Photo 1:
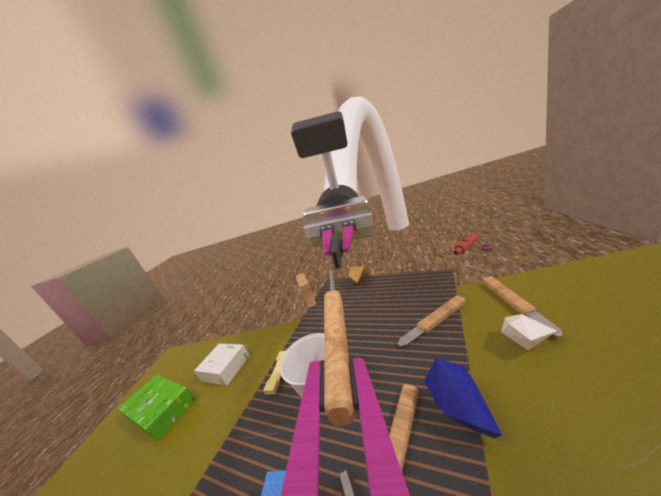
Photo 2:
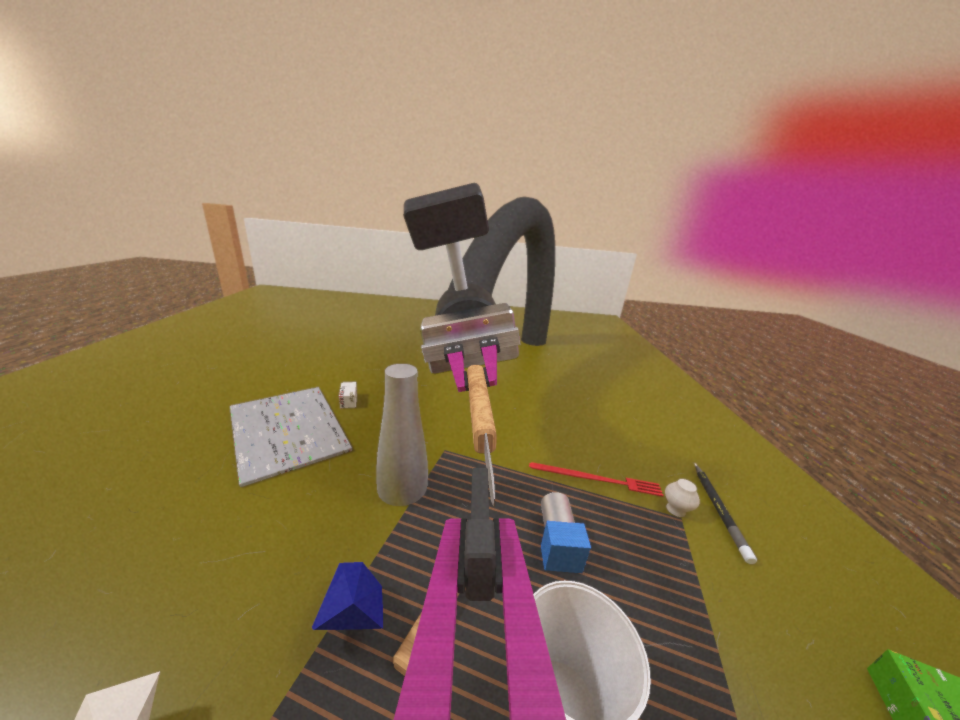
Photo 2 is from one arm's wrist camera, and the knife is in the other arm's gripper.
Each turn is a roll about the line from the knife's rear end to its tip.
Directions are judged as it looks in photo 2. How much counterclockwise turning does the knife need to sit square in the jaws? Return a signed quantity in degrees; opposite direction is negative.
10
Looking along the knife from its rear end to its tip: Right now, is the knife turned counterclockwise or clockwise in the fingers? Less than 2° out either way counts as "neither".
Counterclockwise
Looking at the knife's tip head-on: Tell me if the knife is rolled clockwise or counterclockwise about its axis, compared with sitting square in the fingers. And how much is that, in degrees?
10° clockwise
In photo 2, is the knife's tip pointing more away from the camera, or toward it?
Toward
